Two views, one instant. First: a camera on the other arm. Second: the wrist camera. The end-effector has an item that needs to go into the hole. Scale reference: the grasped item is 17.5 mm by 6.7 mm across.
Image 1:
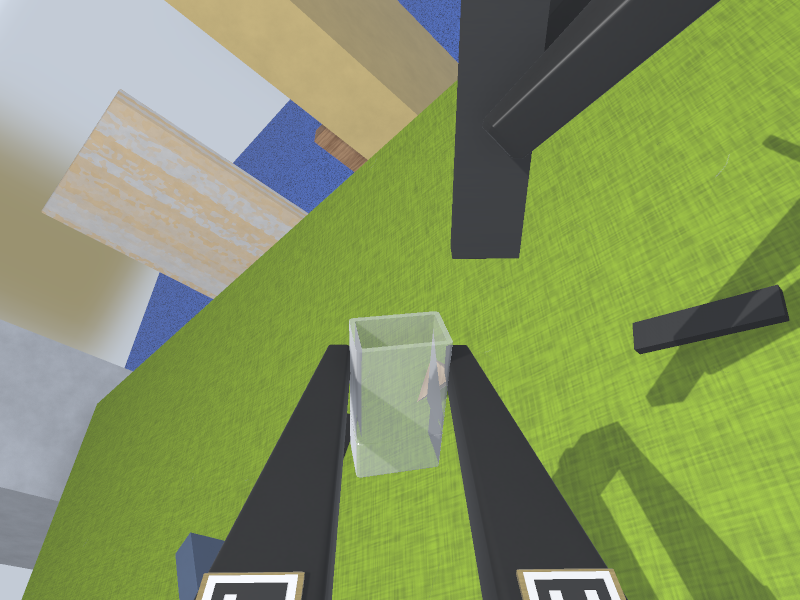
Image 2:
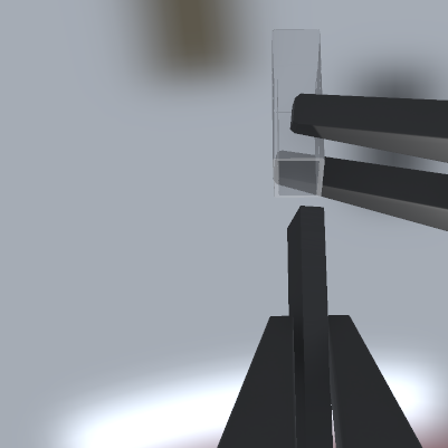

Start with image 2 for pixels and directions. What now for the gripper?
Tilt the item's tail end 3 degrees towards the camera, pivoting on its leading end. Turn it 12 degrees counterclockwise, as seen from its tail end. Move the item 21.8 mm away from the camera. Then slide it straight in.
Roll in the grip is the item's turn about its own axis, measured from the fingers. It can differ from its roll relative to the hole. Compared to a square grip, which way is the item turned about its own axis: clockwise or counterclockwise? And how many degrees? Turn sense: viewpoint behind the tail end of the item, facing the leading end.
clockwise, 12 degrees
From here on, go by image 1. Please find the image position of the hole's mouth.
(399, 330)
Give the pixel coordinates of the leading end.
(484, 252)
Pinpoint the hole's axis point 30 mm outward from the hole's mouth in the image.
(404, 235)
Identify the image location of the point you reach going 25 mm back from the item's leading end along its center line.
(491, 162)
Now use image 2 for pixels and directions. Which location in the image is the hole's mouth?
(298, 179)
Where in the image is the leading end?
(304, 217)
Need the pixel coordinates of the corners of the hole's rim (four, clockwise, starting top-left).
(277, 161), (319, 160), (316, 195), (279, 195)
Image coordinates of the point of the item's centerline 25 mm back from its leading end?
(307, 302)
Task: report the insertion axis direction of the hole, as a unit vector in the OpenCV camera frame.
[-0.02, -0.93, 0.35]
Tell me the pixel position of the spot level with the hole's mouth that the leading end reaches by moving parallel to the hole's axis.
(303, 144)
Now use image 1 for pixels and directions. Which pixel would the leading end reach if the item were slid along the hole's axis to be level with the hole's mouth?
(473, 326)
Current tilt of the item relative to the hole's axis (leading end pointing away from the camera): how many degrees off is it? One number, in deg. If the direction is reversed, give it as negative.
1
